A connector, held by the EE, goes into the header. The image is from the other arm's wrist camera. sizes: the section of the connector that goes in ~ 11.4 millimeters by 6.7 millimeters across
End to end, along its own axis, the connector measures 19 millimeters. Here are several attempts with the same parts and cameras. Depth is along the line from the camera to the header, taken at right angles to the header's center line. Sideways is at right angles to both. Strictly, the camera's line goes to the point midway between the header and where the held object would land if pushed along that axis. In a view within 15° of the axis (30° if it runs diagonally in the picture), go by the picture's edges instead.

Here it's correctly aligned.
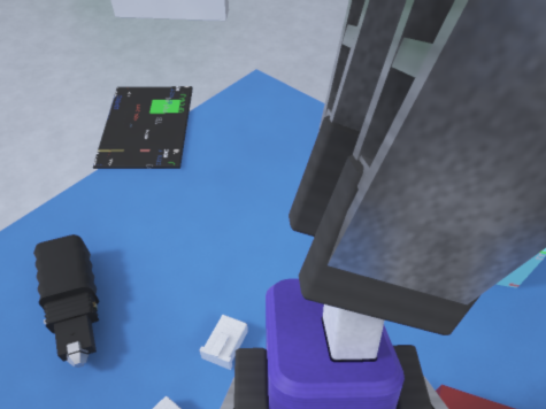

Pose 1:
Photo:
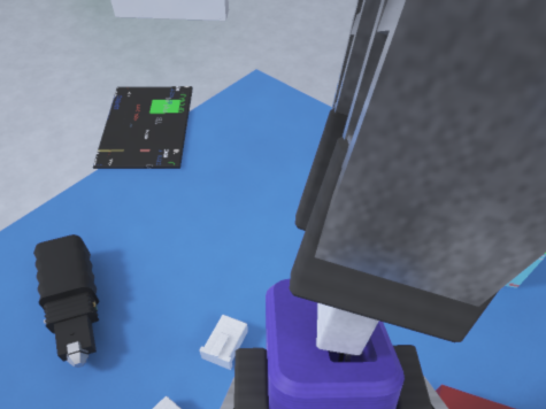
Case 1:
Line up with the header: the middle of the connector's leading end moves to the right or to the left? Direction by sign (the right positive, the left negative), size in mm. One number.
1.7
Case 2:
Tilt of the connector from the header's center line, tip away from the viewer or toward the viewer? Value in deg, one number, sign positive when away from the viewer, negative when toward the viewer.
11
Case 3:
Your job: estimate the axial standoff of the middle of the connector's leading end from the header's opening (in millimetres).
2.7 mm

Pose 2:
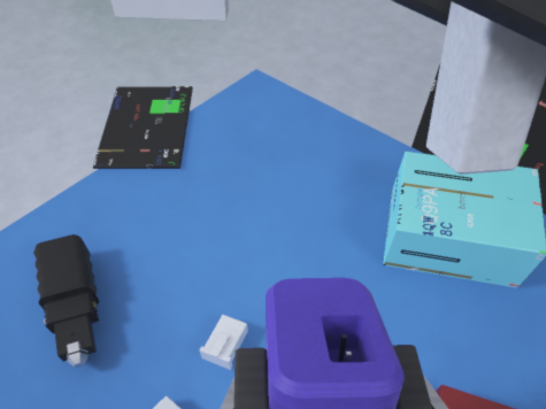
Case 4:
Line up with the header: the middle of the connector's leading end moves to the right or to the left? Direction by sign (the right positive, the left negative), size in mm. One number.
-10.3
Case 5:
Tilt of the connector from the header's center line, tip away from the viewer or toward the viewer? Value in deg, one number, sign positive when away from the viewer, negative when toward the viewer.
1
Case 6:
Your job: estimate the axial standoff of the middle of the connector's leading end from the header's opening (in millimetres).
26.4 mm

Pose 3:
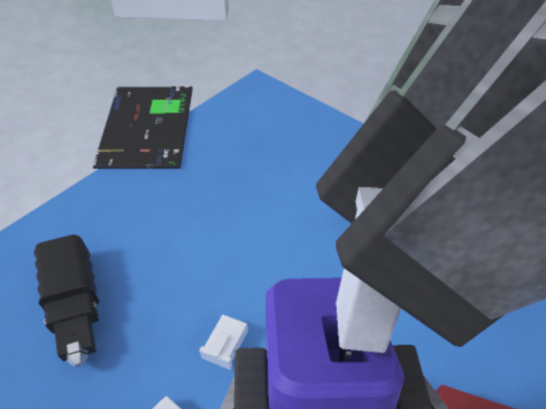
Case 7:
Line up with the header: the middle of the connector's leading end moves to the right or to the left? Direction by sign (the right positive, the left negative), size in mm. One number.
-1.5
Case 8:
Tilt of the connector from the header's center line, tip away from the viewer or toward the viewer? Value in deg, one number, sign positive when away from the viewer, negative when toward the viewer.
3
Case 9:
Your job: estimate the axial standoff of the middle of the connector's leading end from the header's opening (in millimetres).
2.7 mm

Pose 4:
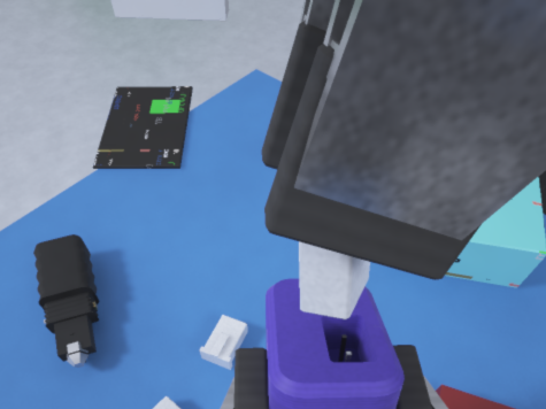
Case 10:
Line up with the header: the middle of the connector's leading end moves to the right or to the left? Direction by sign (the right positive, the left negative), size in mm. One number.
2.6
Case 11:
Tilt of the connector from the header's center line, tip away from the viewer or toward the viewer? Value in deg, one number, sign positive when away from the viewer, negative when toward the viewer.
0
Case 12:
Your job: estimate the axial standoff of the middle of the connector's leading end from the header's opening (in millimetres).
9.8 mm

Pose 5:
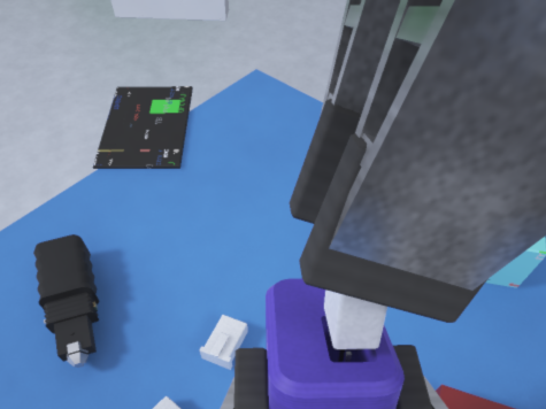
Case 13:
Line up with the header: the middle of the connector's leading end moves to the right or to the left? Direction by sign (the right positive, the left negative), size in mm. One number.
0.0
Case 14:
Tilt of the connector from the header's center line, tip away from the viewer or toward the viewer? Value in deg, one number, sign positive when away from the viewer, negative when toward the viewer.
0
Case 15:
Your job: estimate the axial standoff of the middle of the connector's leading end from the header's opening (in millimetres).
2.1 mm

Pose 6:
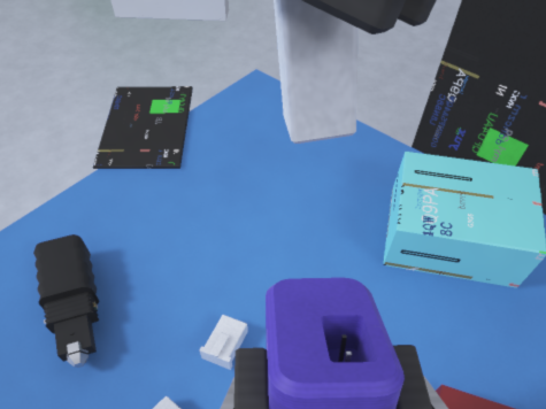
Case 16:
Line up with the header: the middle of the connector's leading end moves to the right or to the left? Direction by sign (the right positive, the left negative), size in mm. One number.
7.0
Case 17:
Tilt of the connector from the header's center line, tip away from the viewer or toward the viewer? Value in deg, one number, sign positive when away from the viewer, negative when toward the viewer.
3
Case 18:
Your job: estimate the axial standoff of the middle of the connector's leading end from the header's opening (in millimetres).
30.5 mm

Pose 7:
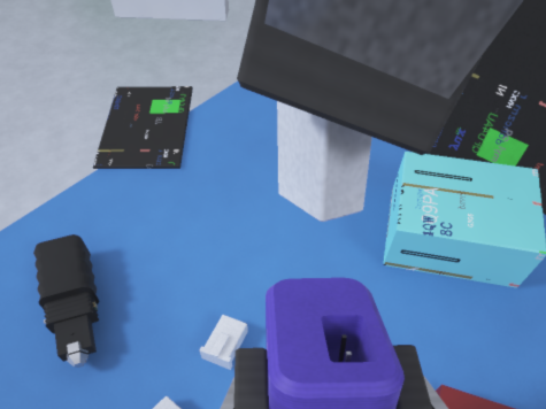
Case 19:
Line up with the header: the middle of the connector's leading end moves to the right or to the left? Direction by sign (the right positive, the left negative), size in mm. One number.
6.4
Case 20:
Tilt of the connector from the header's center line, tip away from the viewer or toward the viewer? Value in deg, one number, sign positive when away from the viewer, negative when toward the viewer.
1
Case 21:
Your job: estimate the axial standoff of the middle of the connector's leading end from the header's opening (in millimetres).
20.4 mm
